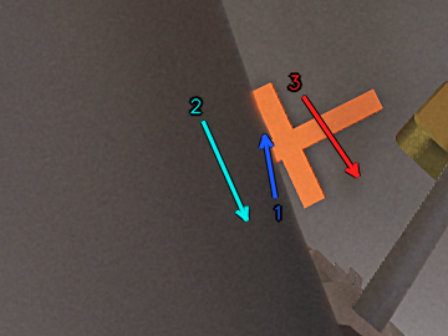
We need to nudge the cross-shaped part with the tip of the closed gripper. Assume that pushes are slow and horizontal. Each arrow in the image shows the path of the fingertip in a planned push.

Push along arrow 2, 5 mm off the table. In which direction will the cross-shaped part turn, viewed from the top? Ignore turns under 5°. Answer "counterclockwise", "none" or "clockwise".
counterclockwise
